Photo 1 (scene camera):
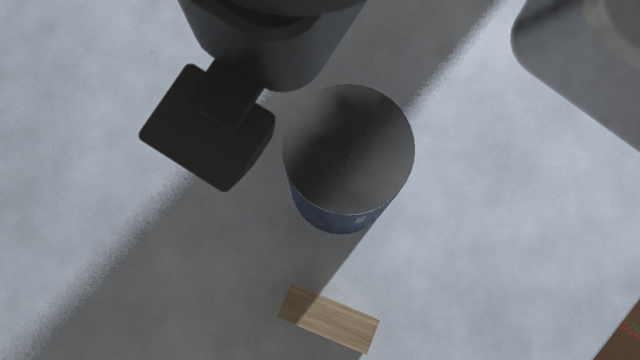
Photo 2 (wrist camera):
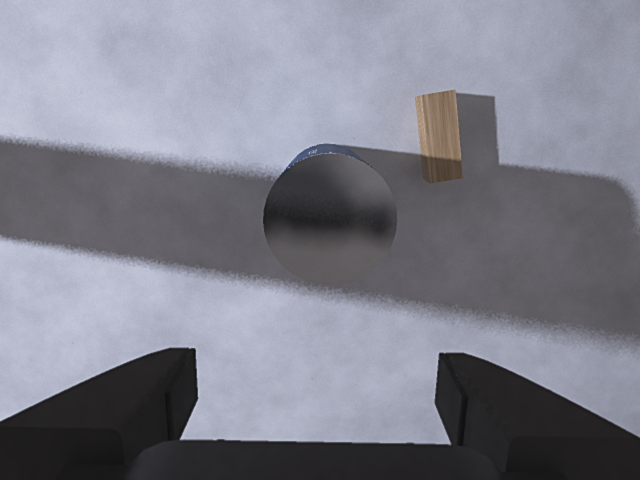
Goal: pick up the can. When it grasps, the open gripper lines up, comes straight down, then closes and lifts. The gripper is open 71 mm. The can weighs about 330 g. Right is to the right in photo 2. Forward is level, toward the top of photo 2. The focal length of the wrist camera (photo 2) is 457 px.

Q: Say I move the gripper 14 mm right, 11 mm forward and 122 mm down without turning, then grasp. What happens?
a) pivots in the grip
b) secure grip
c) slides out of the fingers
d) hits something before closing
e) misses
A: d

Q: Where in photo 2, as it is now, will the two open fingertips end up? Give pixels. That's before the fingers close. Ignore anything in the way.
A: (280, 239) and (409, 241)

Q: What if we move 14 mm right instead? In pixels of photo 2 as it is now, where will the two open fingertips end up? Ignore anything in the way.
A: (245, 373) and (484, 378)

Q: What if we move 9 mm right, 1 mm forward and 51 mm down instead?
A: (253, 304) and (428, 307)

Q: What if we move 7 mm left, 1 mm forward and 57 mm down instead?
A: (215, 300) and (385, 303)
